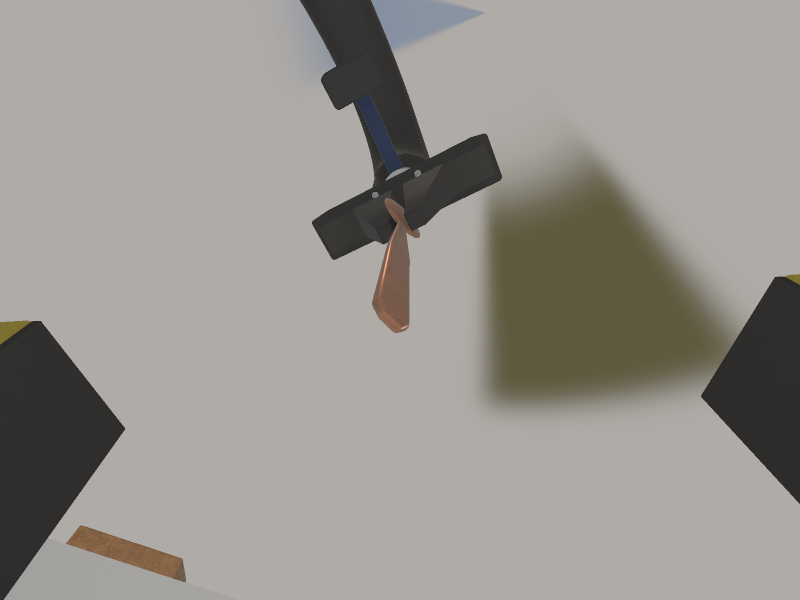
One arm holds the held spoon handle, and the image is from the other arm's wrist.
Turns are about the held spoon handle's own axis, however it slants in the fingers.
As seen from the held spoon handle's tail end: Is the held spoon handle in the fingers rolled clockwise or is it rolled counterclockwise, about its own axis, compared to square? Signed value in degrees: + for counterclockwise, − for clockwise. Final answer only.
-17

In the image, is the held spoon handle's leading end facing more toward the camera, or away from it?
Toward

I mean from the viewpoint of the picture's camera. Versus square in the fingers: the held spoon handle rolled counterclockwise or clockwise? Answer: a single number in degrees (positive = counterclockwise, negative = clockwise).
17

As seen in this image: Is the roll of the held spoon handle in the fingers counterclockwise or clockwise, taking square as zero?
Counterclockwise

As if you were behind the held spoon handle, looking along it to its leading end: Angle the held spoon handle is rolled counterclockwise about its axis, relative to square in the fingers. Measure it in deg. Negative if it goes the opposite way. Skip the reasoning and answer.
-17
